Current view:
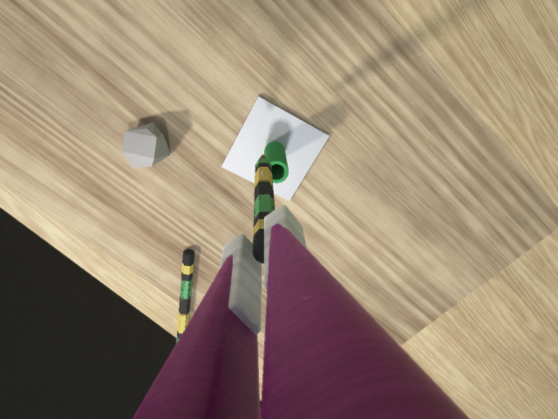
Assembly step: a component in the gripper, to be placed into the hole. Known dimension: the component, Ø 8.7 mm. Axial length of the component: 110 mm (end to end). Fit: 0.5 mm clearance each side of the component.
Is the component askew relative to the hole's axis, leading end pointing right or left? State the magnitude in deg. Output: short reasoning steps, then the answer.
Leading end at (262, 154)
50 mm back along its center line: (263, 186)
If it were straight, that would be at (263, 186)
The difference has a component of 0.7 px right
At about 2.16 px/mm, that's 0.7 / 2.16 = 0.3 mm
Its rear end leans asin(0.3 / 50) = 0° that way
So: 0°
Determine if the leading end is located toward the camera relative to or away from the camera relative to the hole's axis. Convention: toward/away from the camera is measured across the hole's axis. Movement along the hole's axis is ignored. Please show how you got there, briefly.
Leading end at (262, 154), hole at (276, 172)
Gap along the axis ≈ 3.4 mm
Pushed straight in, it lands at (262, 152)
Its miss has a component of 20.0 px toward the camera
Scale that way ≈ 1.63 px/mm
Offset = 20.0 / 1.63 = 12.3 mm
So: toward
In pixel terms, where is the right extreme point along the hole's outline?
(284, 171)
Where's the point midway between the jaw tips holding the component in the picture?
(262, 236)
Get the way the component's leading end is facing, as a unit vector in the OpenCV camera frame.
[-0.03, -0.42, 0.91]
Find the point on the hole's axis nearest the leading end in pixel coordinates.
(276, 174)
